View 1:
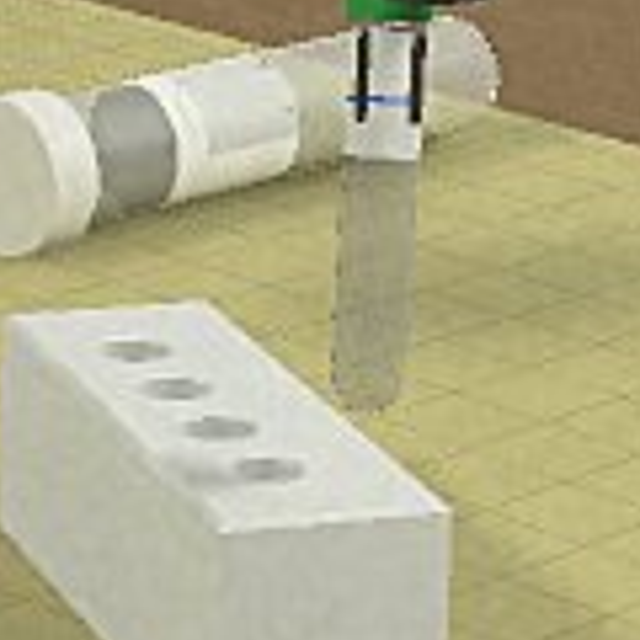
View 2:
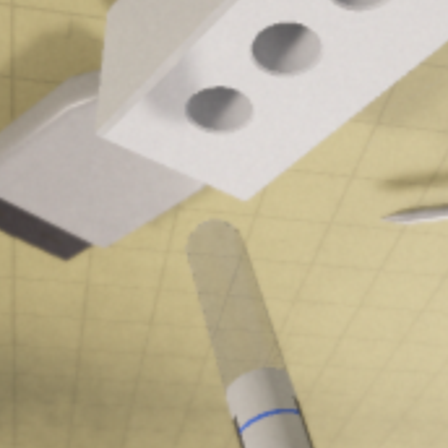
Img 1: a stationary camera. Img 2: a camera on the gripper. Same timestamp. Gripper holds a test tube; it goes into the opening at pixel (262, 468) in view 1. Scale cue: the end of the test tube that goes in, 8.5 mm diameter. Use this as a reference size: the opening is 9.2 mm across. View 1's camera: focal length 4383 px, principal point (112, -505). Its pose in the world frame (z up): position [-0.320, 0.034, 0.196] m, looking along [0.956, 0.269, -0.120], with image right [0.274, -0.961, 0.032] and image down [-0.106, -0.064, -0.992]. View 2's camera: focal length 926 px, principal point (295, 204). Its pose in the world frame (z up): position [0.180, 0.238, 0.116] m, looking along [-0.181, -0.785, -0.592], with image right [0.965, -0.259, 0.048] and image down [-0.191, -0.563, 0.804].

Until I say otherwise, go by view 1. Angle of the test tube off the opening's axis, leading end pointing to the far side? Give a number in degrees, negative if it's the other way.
-15
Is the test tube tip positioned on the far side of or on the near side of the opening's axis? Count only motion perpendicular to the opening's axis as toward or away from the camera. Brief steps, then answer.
View 1: leading end at (365, 411), opening at (262, 468)
View 2: leading end at (209, 228), opening at (220, 111)
Let g be the gap along the axis, d the offset away from view 1's camera, and s the offset to the right in view 1
s ≈ 11.3 mm
In view 1 it looks 6.8 mm out along the axis: 0.94 g + 0.33 d = 6.8
In view 2 it looks -1.6 mm across the axis (right is positive): 0.85 d + 0.52 s = -1.6
Solving: g = 10.3 mm, d = -8.8 mm
Final answer: near side
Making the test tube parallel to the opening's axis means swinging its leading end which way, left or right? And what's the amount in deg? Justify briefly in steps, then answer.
Leading end at (365, 411)
30 mm back along its center line: (382, 139)
If it were straight, that would be at (376, 148)
The difference has a component of 6.5 px right
At about 9.0 px/mm, that's 6.5 / 9.0 = 0.7 mm
Its tail end leans asin(0.7 / 30) = 1° that way, so its leading end points left
Final answer: 1° right
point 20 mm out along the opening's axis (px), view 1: (268, 297)
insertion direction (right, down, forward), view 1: [-0.03, 0.99, 0.12]
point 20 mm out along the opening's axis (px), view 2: (220, 226)
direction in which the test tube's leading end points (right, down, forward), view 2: [-0.28, -0.71, 0.64]
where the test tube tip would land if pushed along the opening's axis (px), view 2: (209, 173)
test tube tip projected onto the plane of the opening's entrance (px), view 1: (361, 500)
